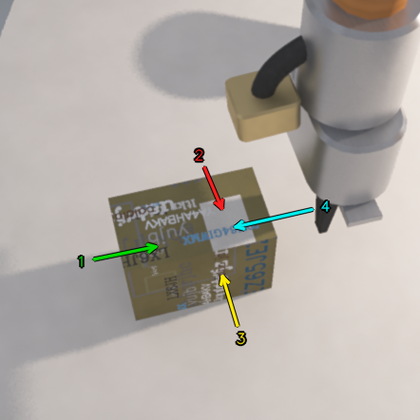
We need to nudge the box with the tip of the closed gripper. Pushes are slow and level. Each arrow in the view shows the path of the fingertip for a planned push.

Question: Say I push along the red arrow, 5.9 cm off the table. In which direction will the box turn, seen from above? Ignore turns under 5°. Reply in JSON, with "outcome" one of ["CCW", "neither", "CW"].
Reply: {"outcome": "CW"}
